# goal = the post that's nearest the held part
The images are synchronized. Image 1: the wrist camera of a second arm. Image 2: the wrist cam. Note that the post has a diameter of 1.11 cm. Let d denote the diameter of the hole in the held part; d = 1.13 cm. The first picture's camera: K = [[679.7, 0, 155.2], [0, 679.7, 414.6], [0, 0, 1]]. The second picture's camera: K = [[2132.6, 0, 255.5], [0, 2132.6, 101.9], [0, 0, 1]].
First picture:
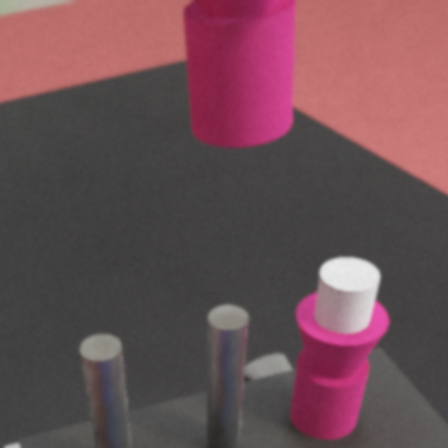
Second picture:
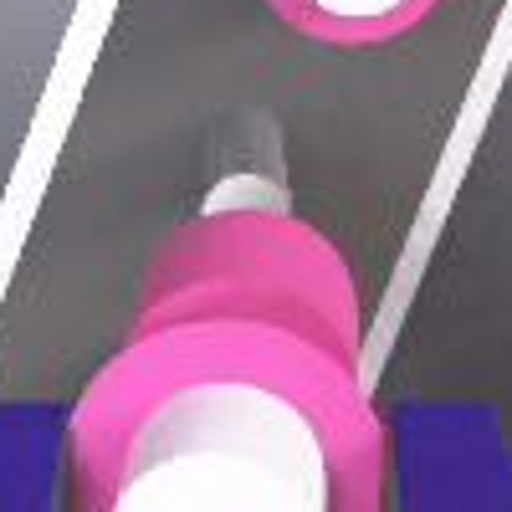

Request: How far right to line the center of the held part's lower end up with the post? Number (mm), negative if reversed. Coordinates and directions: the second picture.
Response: 0.0

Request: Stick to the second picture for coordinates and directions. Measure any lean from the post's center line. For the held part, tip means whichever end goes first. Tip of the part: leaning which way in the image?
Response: Right

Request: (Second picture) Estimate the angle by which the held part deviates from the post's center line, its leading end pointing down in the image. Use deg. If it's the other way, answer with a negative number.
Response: -3

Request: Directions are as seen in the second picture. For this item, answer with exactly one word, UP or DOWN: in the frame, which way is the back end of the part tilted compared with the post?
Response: DOWN

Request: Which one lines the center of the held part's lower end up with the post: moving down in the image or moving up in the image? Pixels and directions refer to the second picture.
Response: Down
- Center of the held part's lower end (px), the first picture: [241, 125]
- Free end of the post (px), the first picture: [228, 317]
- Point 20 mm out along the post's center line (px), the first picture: [230, 254]
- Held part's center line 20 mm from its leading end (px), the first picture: [239, 27]
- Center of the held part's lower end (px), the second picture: [246, 313]
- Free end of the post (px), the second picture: [246, 217]
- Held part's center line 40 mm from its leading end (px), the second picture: [226, 465]
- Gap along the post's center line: 52.6 mm
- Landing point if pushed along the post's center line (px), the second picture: [246, 204]
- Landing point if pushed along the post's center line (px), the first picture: [232, 314]

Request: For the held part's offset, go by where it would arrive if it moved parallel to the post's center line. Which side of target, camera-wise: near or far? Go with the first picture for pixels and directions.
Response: Far.
